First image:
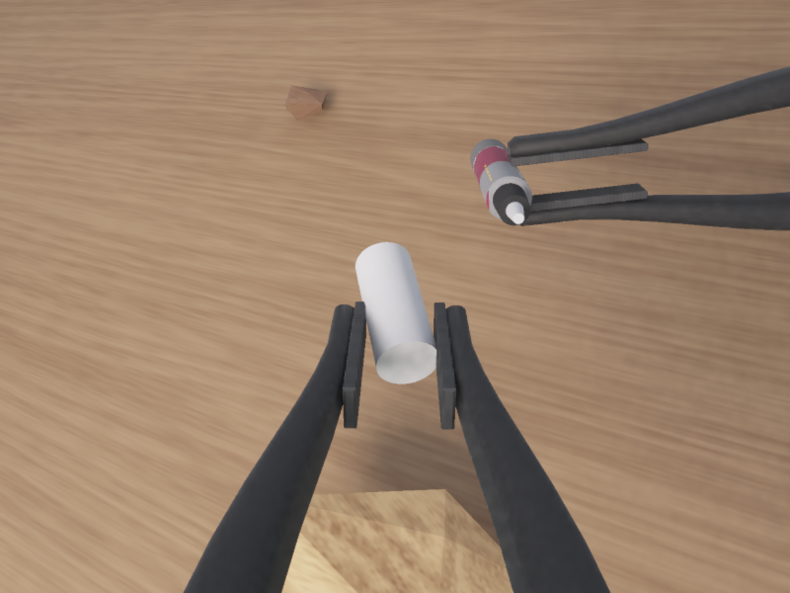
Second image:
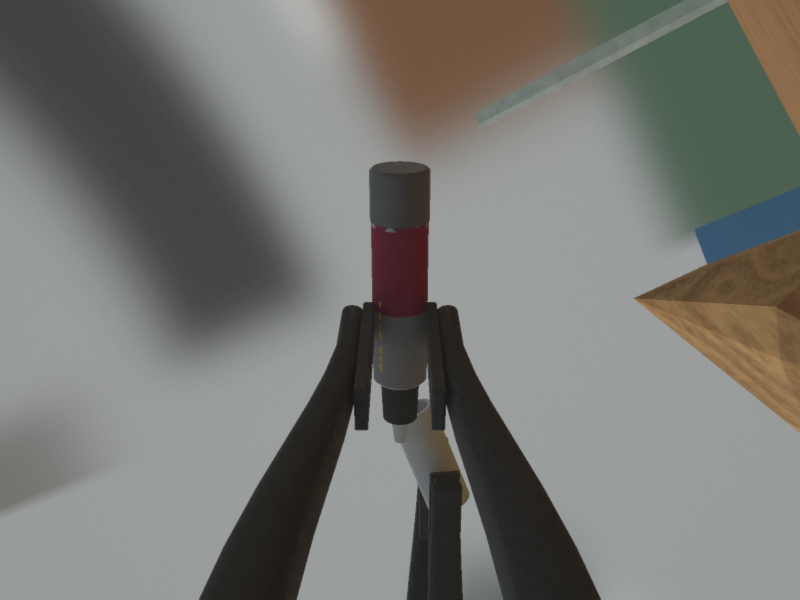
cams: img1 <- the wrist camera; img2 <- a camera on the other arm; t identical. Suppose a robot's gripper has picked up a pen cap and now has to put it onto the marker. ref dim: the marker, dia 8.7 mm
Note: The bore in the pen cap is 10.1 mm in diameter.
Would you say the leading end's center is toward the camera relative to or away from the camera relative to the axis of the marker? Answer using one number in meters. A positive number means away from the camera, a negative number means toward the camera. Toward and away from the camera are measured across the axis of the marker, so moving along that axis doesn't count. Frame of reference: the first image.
0.0003

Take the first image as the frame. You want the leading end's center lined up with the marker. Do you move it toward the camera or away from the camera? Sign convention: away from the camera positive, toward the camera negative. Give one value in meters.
-0.0003

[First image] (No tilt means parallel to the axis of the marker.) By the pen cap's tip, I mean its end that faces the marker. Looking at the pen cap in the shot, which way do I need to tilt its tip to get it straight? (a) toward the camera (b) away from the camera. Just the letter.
b

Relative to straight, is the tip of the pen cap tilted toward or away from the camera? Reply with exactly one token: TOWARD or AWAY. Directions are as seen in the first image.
TOWARD
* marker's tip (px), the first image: (518, 218)
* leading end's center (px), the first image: (383, 263)
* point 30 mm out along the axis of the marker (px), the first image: (540, 263)
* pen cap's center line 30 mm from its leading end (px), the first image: (407, 361)
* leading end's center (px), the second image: (410, 409)
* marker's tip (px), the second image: (400, 440)
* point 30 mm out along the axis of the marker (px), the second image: (400, 542)
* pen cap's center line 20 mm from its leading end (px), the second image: (436, 470)
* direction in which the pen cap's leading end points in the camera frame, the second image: [-0.37, -0.90, -0.23]
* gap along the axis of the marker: 0.0117 m
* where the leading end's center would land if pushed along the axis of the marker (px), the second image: (410, 372)
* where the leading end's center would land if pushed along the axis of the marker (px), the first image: (384, 245)

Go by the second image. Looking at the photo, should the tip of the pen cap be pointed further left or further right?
It should be pointed further right.

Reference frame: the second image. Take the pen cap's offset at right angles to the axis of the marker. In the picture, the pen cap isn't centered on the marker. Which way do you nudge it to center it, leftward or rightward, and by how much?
Leftward, 2.7 mm

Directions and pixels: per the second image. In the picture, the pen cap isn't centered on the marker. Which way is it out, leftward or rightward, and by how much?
Rightward, 2.7 mm
